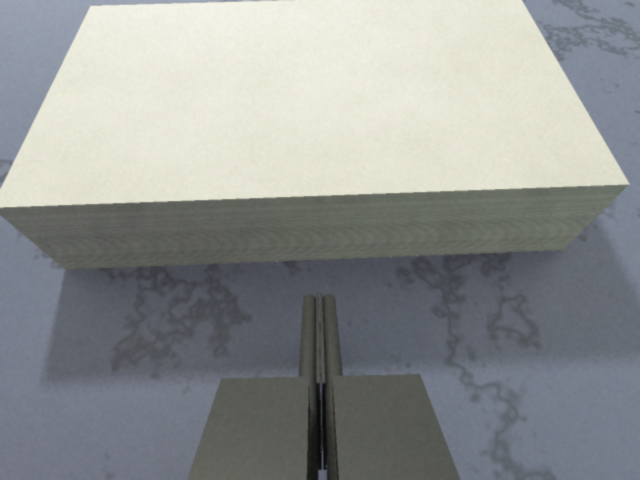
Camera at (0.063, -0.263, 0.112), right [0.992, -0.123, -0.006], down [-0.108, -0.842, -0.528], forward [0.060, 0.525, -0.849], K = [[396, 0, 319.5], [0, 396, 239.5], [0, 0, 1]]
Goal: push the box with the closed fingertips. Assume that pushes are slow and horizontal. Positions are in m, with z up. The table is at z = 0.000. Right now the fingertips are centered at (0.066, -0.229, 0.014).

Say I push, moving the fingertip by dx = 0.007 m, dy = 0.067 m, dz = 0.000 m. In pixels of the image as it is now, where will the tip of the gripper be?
(316, 139)

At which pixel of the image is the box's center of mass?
(310, 119)

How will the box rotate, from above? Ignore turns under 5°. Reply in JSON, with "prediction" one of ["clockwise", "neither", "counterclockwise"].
{"prediction": "neither"}

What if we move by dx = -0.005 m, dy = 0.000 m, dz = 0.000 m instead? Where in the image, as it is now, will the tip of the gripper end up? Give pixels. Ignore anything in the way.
(298, 329)

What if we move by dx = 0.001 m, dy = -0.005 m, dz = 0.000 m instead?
(326, 346)

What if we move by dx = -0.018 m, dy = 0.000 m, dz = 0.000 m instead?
(250, 335)

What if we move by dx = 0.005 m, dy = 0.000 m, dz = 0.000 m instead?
(338, 324)

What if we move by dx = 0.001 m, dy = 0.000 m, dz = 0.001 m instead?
(322, 326)

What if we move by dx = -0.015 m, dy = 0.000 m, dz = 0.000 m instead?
(262, 334)
